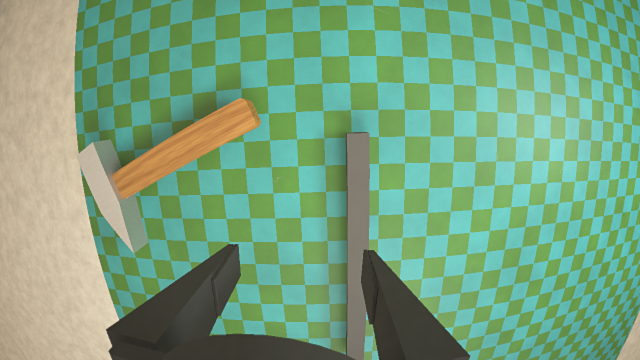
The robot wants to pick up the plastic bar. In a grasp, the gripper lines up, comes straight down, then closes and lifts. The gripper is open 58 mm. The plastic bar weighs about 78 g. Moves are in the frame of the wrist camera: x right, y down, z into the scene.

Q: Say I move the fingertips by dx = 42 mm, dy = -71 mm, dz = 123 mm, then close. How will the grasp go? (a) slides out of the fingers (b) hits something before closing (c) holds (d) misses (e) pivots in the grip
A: c
